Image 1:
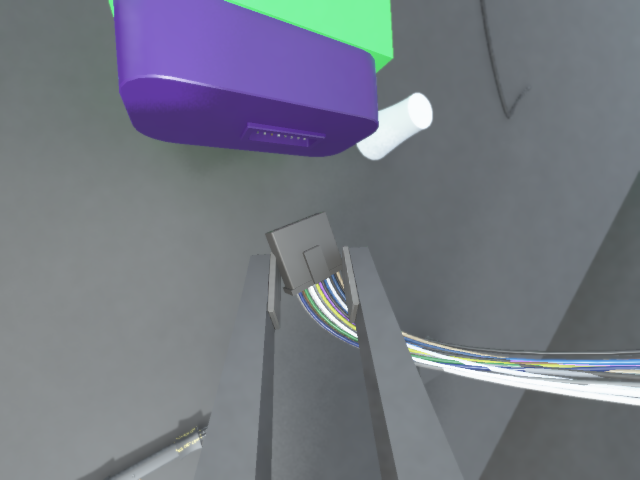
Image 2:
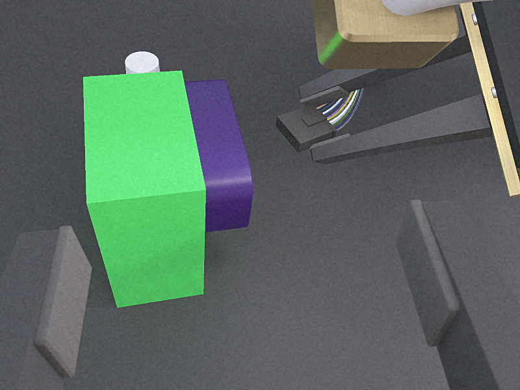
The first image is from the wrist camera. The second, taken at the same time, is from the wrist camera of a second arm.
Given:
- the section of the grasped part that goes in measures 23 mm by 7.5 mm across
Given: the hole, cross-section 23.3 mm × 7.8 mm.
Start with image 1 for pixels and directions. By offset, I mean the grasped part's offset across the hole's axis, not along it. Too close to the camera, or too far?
Too far.
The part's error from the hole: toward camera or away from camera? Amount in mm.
Away from camera, 2.6 mm.
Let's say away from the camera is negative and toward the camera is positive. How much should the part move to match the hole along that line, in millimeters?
+2.6 mm
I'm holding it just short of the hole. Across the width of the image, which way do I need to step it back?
To the left.
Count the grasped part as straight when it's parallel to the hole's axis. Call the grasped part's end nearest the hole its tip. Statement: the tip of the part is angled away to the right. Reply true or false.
false
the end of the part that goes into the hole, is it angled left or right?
left
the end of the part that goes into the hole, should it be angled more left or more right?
right
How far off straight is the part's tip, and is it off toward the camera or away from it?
7°, toward the camera
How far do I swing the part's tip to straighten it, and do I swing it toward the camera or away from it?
7°, away from the camera
